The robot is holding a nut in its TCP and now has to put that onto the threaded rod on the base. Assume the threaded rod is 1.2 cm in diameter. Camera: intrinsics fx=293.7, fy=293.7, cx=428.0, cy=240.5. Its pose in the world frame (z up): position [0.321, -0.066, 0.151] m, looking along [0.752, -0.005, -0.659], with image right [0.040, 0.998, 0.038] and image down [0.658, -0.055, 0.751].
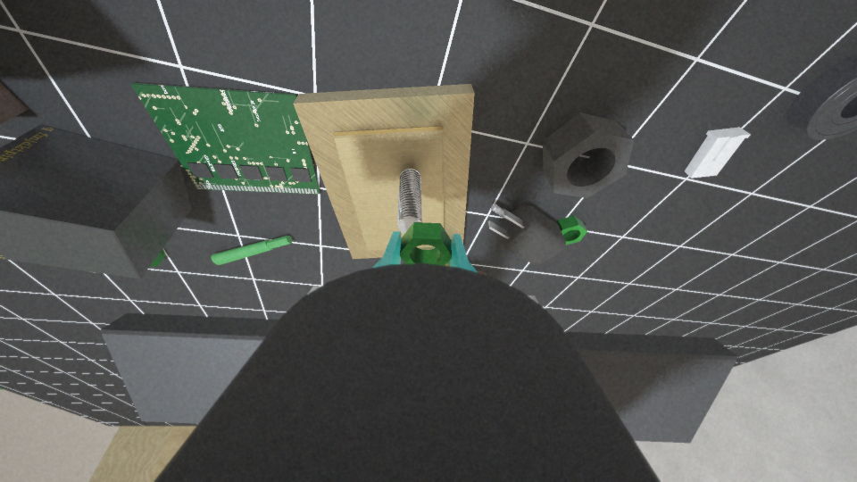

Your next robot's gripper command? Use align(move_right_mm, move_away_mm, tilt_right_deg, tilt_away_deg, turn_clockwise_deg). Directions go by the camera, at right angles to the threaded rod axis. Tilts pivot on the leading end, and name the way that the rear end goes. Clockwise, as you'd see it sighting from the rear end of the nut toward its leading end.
align(-7.3, 3.4, 4, 6, 0)

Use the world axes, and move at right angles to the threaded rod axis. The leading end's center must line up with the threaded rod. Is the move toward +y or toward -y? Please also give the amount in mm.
-y, 7.5 mm

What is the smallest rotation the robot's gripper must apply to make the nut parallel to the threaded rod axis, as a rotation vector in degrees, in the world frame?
[-3, 7, 0]

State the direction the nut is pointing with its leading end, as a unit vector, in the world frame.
[0.11, 0.06, -0.99]
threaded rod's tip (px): (409, 226)
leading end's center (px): (426, 239)
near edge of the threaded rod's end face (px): (409, 217)
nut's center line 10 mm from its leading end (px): (425, 255)
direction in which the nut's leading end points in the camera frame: [0.02, -0.67, 0.74]
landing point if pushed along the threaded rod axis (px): (425, 221)
